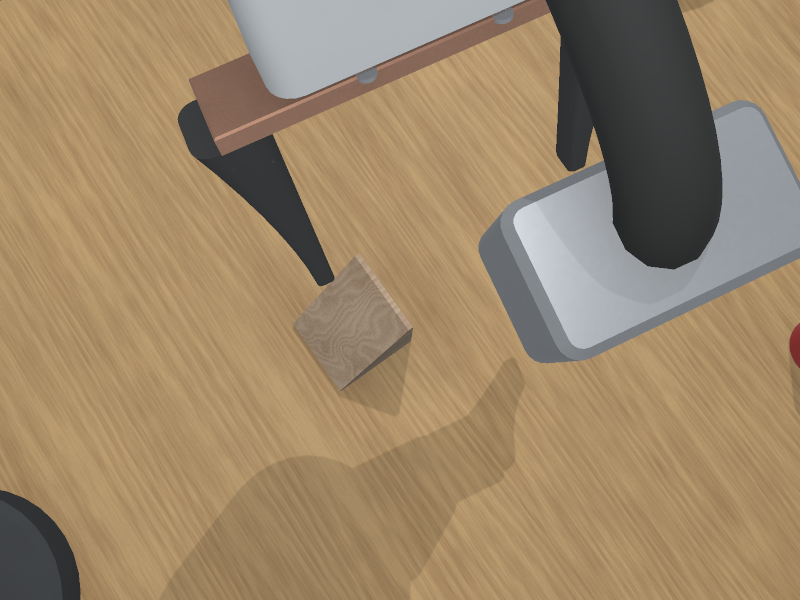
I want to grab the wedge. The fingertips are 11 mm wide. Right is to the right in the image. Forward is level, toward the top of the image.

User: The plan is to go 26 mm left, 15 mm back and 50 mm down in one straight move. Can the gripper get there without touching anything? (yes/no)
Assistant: yes
